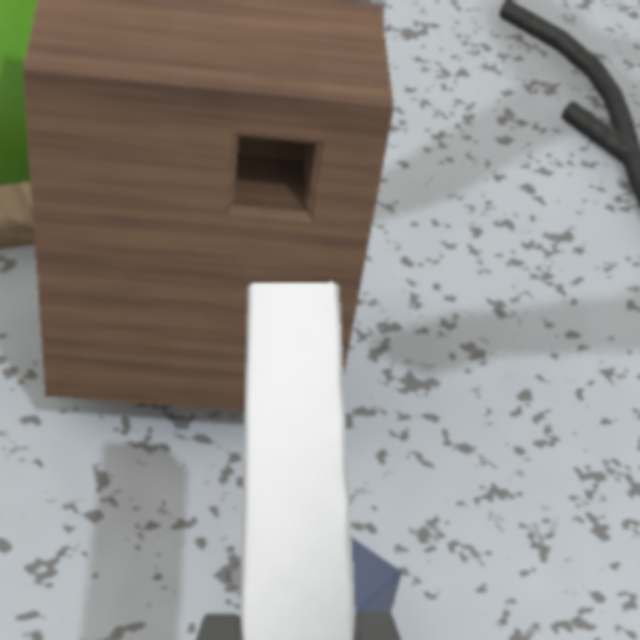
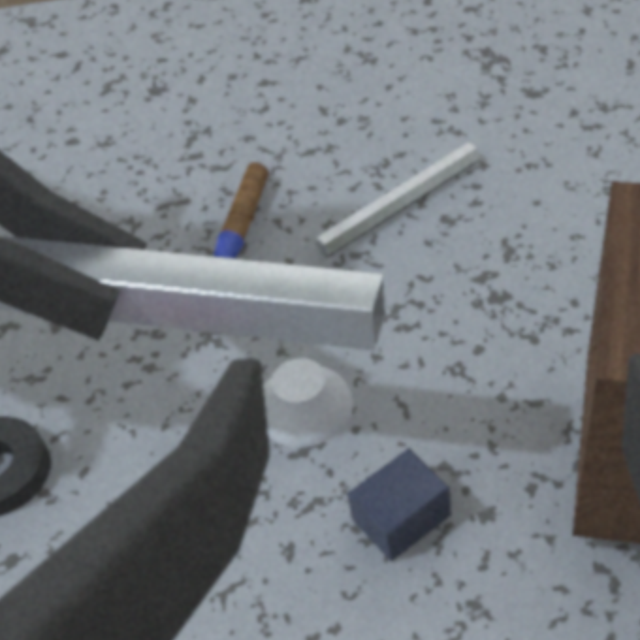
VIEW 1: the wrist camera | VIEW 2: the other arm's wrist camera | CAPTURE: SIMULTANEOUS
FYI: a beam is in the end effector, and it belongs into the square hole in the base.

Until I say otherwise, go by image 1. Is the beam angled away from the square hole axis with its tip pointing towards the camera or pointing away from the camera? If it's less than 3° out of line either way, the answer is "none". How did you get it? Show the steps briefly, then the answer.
If it were straight, the beam would be seen about 38° from end-on
It's seen about 38° from end-on
Its tail end leans 38 - 38 = 0°
Final answer: none
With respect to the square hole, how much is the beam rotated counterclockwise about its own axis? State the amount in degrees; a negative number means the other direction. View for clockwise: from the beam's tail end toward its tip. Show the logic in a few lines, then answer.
Across its tip, its midline runs from [249, 321] to [338, 320]
Matched to the square hole, that would run from [249, 317] to [337, 325]
So it's rolled about 7° counterclockwise
Final answer: 7
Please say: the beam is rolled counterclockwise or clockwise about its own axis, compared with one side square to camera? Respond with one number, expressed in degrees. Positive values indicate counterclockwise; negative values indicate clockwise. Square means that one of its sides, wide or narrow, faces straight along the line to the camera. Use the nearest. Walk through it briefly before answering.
Across its tip, its midline runs from [249, 321] to [338, 320]
Square to the camera, that would run from [249, 321] to [338, 320]
So it's rolled about 0°
Final answer: 0
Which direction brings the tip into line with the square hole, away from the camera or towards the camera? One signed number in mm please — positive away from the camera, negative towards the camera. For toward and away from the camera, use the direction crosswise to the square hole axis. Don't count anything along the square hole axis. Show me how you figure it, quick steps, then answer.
Image 1: tip at [293, 321], square hole at [273, 178]
Image 2: tip at [378, 312], square hole at [595, 353]
Let g be the gap along the axis, d the offset away from image 1's camera, and s the offset to the right in image 1
s ≈ 3.1 mm
In image 1 it looks 22.2 mm out along the axis: 0.54 g + 0.84 d - 0.01 s = 22.2
In image 2 it looks 57.5 mm out along the axis: 1.0 g + 0.02 d - 0.02 s = 57.5
Solving: g = 57.8 mm, d = -10.7 mm
Final answer: 10.7
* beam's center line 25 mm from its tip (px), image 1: [295, 424]
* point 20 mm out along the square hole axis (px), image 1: [274, 238]
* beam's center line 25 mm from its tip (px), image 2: [287, 303]
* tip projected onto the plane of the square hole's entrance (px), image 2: [598, 333]
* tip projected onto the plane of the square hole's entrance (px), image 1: [288, 130]
